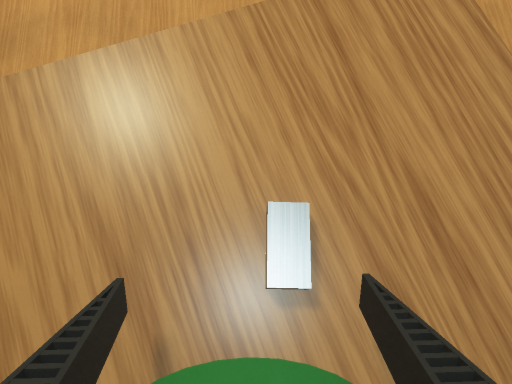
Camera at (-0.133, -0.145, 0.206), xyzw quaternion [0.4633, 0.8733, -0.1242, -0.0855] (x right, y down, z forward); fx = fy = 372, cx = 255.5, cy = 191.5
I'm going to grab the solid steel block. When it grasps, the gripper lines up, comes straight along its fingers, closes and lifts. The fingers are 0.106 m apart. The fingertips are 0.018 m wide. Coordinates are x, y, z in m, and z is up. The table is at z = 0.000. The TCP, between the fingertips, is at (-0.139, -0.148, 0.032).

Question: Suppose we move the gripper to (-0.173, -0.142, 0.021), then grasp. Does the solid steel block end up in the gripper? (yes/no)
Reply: no

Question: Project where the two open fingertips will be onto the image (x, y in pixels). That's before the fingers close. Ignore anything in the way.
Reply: (187, 242) and (396, 239)
